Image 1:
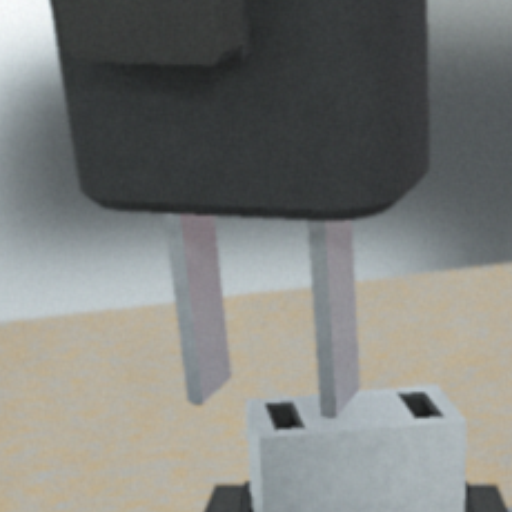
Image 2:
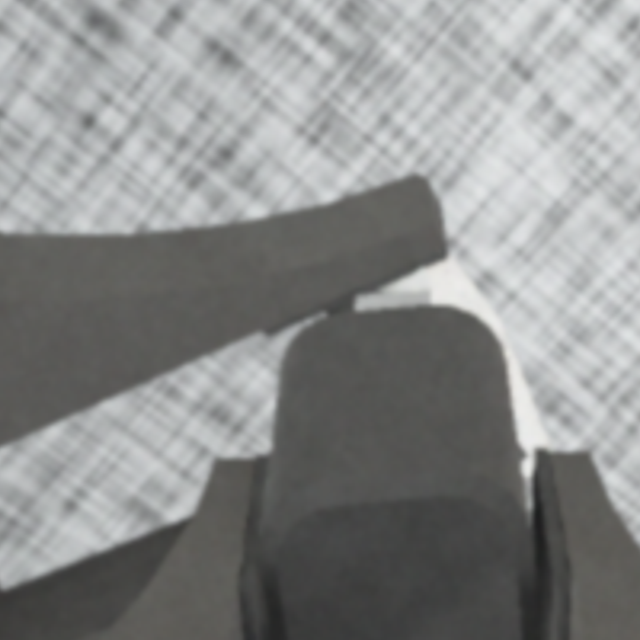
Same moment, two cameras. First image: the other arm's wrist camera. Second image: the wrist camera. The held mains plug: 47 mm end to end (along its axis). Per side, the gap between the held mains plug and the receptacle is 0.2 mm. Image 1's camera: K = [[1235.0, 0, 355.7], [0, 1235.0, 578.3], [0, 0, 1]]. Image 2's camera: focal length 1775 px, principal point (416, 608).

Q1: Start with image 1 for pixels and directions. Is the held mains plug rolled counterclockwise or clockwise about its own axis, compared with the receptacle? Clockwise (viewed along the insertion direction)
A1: Clockwise

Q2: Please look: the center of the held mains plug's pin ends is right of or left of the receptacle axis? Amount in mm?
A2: Left, 7.1 mm

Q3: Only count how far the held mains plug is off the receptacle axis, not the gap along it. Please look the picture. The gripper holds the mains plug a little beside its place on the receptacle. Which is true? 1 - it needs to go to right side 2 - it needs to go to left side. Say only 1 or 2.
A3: 1

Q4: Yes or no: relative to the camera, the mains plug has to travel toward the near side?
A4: No

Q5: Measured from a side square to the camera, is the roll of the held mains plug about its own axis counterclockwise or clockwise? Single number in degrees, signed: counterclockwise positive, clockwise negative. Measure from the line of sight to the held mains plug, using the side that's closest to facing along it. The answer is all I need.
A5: -24

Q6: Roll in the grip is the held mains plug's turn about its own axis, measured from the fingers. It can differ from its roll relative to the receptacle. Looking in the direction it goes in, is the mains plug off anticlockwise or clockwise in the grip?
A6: anticlockwise

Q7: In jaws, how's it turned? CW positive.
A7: -4°

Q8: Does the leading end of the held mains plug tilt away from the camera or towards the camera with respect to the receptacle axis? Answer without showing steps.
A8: Away

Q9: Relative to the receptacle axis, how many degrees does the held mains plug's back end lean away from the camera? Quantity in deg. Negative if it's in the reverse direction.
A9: -5
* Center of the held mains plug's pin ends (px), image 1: (274, 399)
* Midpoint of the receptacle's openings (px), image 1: (352, 410)
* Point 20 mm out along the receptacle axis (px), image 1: (348, 184)
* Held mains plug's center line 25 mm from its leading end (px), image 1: (248, 108)
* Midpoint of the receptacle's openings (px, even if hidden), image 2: (448, 418)
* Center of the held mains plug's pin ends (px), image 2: (401, 368)
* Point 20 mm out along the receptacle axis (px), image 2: (479, 527)
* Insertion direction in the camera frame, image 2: [-0.11, -0.52, 0.85]
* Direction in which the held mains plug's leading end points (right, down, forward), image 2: [-0.02, -0.53, 0.85]
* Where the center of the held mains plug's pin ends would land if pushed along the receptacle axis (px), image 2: (399, 360)
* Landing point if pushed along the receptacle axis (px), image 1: (275, 416)

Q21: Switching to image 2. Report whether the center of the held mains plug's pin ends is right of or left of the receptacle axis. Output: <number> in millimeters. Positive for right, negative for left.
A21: -2.7

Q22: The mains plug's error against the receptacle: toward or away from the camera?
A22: Toward
